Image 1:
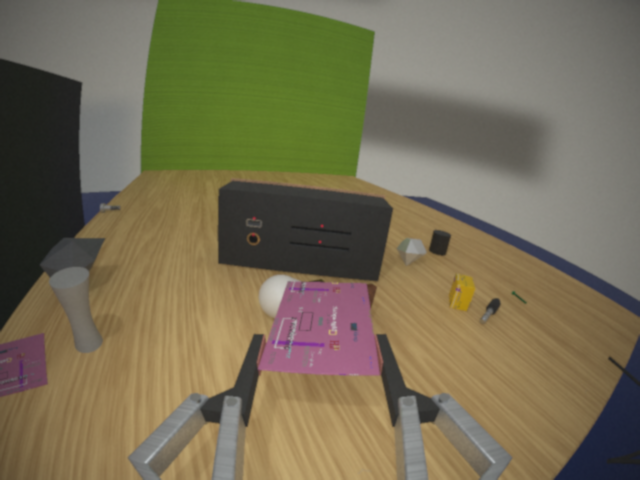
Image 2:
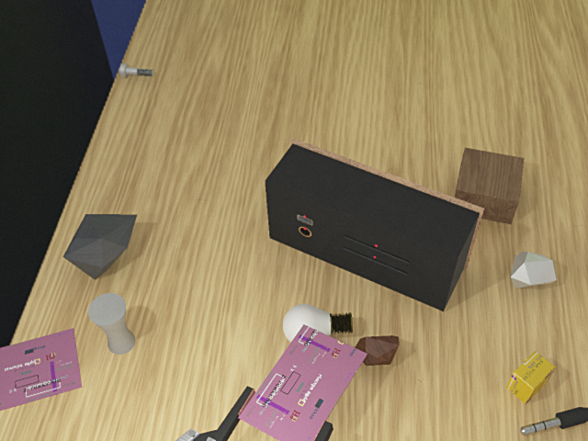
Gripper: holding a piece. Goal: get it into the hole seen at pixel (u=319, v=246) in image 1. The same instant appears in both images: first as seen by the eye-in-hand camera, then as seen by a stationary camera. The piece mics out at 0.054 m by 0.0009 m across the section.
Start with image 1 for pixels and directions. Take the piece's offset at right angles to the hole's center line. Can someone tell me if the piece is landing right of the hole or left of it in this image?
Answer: It's landing right of it.
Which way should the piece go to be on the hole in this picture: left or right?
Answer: left
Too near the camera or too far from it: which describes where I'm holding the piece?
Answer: Too near the camera.
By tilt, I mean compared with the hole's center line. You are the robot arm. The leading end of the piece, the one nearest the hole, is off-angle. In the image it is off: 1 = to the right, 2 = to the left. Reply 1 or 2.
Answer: 1
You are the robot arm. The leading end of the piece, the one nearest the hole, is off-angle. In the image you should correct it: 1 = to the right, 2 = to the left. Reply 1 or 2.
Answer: 2
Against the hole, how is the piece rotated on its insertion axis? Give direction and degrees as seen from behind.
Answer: Anticlockwise 7°
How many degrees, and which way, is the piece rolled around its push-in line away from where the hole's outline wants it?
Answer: 7° counterclockwise.
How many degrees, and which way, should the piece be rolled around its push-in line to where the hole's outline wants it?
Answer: 7° clockwise.
